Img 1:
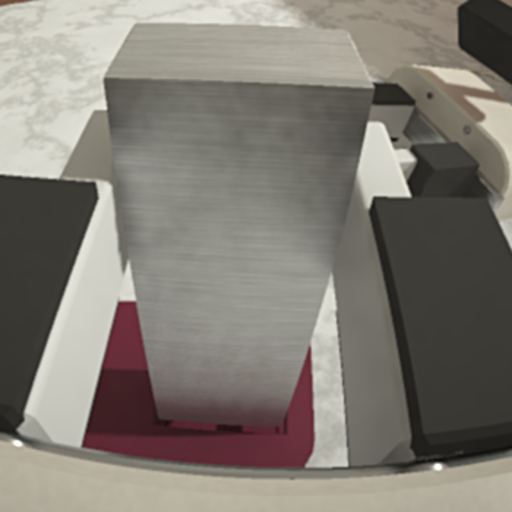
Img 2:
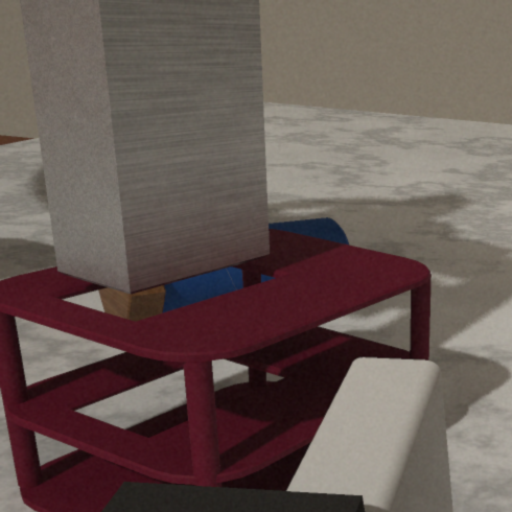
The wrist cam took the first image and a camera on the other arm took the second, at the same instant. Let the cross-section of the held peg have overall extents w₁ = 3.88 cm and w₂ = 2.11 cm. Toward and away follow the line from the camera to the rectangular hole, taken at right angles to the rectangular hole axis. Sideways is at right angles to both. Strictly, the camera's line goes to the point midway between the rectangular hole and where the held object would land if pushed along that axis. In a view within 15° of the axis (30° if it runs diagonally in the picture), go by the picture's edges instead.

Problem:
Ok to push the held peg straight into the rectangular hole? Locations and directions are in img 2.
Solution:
Yes. It's lined up and straight, so push it straight in.
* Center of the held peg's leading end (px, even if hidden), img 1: [222, 396]
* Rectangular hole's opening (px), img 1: [222, 397]
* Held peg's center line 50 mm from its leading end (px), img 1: [227, 313]
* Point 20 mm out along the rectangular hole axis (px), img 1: [224, 371]
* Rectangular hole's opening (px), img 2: [176, 283]
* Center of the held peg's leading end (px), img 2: [170, 265]
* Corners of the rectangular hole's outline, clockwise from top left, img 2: [52, 294], [208, 254], [285, 273], [136, 319]
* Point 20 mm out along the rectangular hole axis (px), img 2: [167, 191]
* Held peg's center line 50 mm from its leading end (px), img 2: [148, 17]
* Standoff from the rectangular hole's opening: 3.7 mm
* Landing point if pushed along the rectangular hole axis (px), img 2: [172, 281]
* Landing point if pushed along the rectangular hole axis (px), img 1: [221, 400]
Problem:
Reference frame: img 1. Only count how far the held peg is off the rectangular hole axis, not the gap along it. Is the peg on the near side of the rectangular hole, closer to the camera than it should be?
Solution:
Yes
